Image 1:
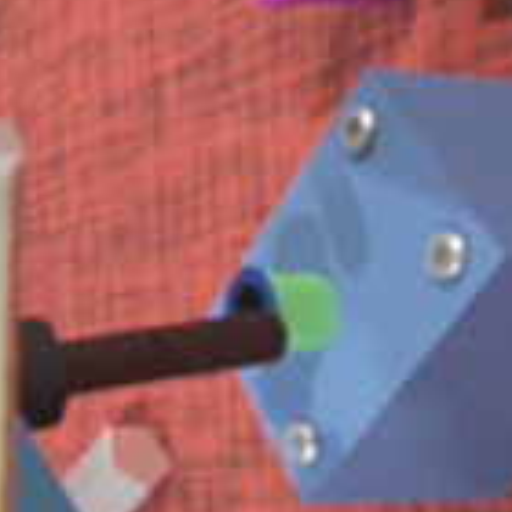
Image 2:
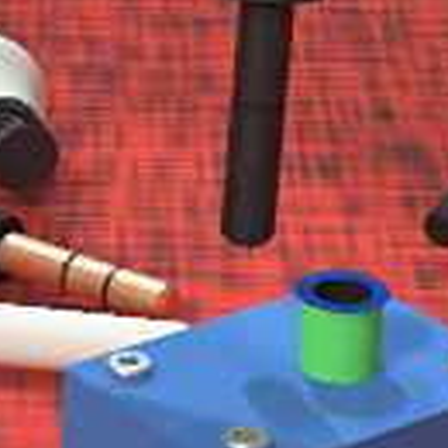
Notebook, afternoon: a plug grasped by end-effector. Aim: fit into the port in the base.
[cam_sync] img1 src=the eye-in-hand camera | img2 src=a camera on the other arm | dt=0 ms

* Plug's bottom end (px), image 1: (277,334)
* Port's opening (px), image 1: (248,310)
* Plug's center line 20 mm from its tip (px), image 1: (124,359)
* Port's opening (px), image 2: (342,291)
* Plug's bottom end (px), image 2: (246,241)
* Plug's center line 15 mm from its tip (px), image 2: (257,118)
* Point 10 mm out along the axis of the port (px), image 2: (346,213)
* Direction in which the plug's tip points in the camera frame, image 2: [-0.04, 0.97, 0.25]
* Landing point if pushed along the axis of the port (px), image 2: (245,274)
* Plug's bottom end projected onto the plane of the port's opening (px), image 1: (307,335)
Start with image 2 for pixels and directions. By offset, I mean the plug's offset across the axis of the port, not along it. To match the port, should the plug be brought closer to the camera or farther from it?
Closer
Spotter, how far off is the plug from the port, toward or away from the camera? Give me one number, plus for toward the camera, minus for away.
-3 mm
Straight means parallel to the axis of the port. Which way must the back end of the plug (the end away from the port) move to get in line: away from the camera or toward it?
Toward it
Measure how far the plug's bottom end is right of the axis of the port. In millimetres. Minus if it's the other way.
-11
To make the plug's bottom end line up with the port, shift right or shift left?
Right
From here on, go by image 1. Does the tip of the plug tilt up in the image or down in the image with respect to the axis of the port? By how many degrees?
9 deg up
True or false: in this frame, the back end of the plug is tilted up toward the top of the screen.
False
